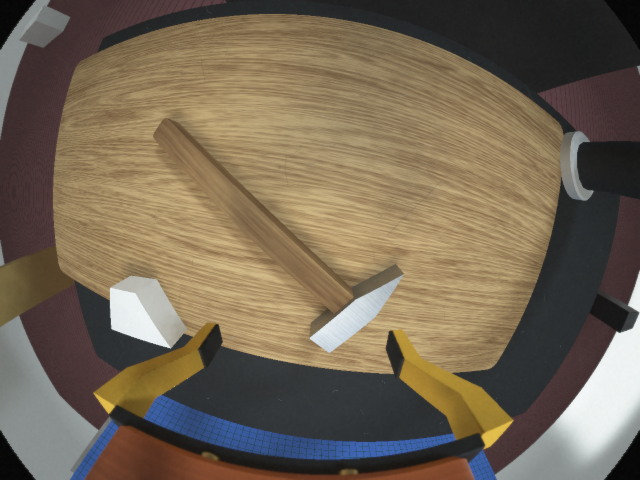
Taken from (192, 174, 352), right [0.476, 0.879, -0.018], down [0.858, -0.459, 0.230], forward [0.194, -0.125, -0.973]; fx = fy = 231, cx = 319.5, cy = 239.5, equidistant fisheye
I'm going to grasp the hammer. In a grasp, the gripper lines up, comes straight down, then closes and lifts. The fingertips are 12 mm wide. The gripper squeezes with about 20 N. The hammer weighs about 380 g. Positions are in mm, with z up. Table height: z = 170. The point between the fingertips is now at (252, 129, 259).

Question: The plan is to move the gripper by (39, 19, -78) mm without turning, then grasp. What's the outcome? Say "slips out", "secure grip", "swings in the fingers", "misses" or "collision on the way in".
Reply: secure grip

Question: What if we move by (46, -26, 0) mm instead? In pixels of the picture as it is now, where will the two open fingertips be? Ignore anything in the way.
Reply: (237, 394) and (372, 400)

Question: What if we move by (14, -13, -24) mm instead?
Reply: (233, 334) and (367, 340)
